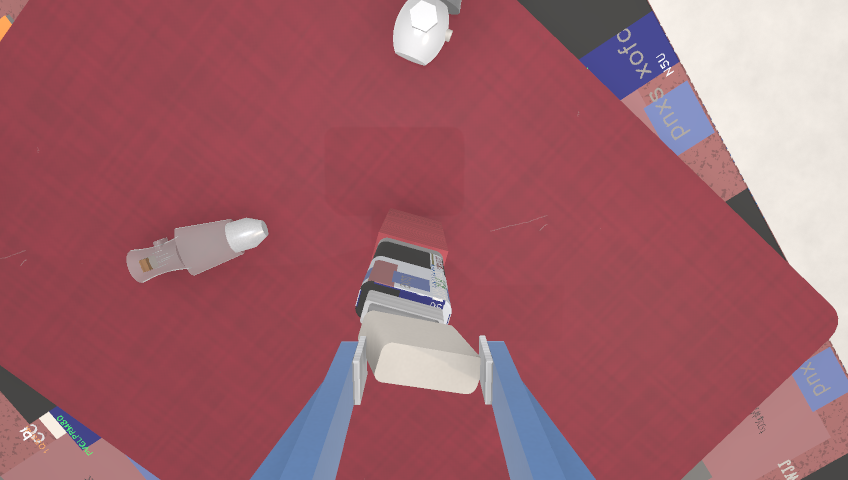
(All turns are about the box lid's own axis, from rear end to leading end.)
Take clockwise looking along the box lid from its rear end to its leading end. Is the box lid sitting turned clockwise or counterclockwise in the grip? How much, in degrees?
18° clockwise
